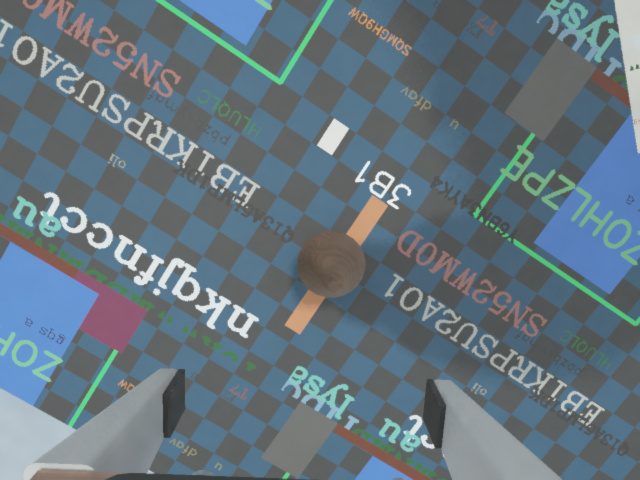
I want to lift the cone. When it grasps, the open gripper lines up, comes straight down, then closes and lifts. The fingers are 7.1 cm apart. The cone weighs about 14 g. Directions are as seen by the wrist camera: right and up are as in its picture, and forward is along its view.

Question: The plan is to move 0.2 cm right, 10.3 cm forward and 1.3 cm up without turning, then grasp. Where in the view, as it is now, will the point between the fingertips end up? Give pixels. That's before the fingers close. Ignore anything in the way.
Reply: [316, 302]

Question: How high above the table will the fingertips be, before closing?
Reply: 3.9 cm

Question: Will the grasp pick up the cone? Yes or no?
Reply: No

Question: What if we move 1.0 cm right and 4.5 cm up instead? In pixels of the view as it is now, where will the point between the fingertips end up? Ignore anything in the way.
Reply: [339, 242]

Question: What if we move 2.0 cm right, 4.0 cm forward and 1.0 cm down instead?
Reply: [360, 384]

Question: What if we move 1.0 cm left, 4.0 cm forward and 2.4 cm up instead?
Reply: [282, 295]

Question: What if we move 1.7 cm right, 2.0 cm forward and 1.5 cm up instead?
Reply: [355, 330]

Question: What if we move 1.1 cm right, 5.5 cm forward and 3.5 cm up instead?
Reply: [334, 265]

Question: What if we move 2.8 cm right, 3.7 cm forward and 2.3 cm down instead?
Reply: [383, 421]

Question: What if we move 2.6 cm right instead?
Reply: [394, 394]

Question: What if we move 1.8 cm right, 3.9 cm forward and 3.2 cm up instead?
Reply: [355, 276]
